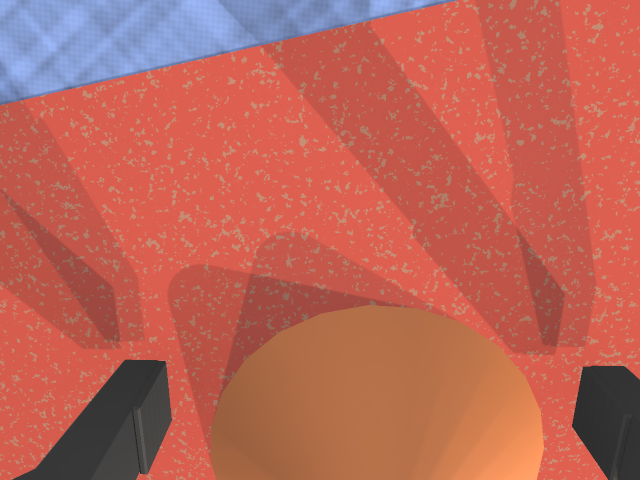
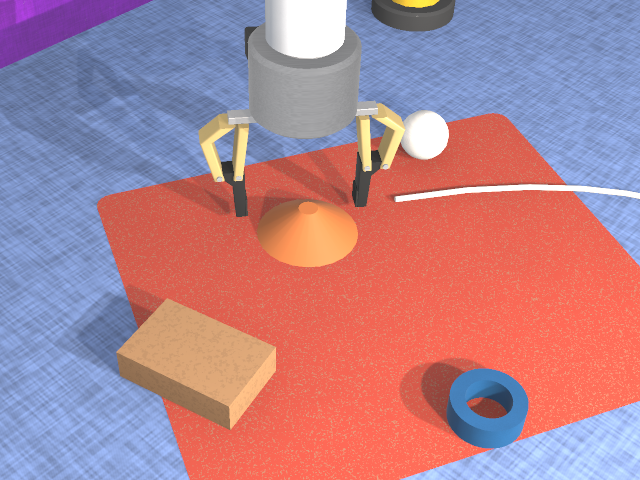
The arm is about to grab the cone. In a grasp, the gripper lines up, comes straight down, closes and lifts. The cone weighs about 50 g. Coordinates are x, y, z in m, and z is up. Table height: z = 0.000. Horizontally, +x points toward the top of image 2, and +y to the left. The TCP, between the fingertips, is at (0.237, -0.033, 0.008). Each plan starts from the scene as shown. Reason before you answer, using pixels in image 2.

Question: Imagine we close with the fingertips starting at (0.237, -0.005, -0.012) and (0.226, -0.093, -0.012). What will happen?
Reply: Open fingertips: (266, 222) and (371, 234)
Their height above the table: -0.012 m
Way in: a finger hits the cone at (263, 217).
Answer: A finger hits the cone on the way in.

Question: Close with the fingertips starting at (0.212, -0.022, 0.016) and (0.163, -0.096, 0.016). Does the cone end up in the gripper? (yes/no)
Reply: Open fingertips: (285, 218) and (381, 262)
Their height above the table: 0.016 m
Way in: a finger hits the cone at (290, 210).
Answer: no

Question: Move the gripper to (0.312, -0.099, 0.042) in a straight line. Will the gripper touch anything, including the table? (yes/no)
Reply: Path of the gripper's tip: (300, 205) to (378, 121)
Height above the table: 0.008 m to 0.042 m
After 0.074 m, a finger hits the ball at (415, 135).
Answer: yes

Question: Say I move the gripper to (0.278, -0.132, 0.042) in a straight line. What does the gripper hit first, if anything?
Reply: Path of the gripper's tip: (300, 205) to (419, 145)
Height above the table: 0.008 m to 0.042 m
Nothing is in the way.
Answer: Nothing
